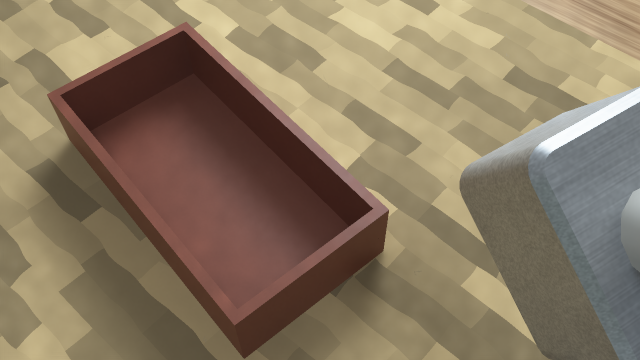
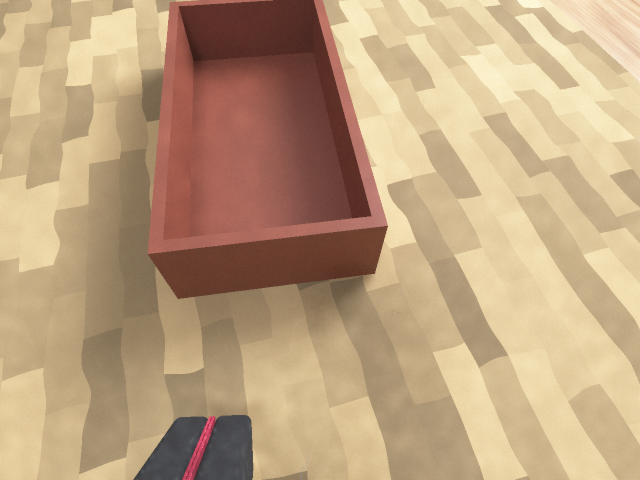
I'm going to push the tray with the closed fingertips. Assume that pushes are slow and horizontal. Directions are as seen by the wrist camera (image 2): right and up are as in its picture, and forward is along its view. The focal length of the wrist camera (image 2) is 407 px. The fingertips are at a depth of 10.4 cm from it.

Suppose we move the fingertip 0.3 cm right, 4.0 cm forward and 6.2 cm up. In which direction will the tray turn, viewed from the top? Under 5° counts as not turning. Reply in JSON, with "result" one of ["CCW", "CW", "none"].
{"result": "none"}

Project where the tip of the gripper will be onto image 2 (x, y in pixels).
(251, 213)

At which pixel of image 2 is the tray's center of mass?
(261, 130)

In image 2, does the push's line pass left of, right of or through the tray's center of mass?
Through it
